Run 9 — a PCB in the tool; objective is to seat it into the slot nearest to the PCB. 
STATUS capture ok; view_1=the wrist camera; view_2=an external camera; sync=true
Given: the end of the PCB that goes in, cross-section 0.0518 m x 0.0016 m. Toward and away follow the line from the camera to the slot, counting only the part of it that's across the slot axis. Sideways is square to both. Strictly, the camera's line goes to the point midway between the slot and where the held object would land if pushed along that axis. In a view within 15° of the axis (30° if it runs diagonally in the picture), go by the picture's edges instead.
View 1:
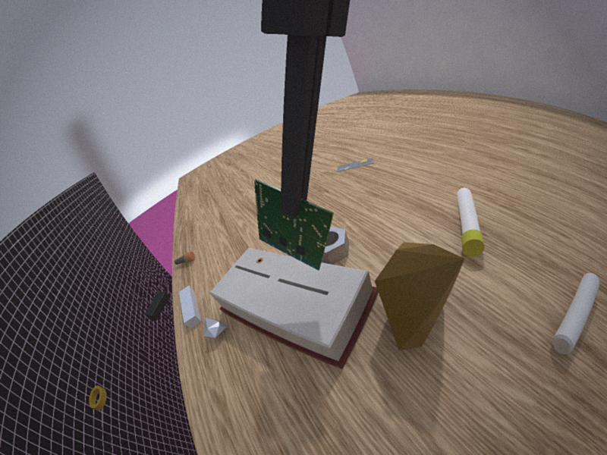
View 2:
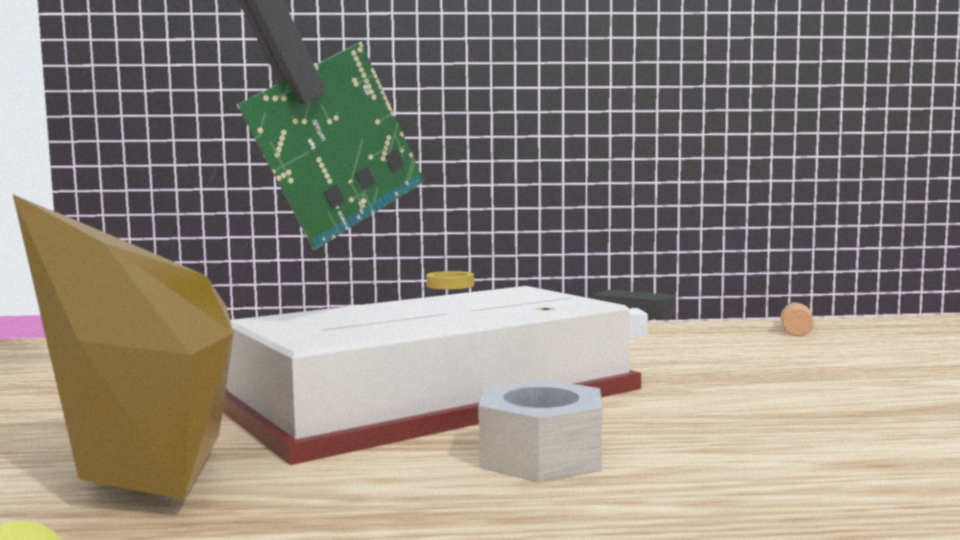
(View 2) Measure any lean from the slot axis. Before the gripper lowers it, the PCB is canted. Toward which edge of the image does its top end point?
Left

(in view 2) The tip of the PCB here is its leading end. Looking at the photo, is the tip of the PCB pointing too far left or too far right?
It's pointing too far right.

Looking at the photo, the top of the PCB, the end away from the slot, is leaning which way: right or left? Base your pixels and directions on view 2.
left

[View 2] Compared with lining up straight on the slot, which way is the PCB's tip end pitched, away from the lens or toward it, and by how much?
Away from the lens, 14°

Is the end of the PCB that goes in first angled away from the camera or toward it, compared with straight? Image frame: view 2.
away

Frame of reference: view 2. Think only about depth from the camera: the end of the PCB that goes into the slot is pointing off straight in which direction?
Away from the camera

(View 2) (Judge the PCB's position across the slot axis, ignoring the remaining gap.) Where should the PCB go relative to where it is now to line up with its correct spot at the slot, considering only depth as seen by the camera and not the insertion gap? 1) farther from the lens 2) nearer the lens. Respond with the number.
1

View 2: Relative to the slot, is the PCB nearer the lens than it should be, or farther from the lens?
Nearer

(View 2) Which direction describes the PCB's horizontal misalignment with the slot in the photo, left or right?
Left

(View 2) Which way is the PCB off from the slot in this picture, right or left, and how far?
Left, 4.8 mm
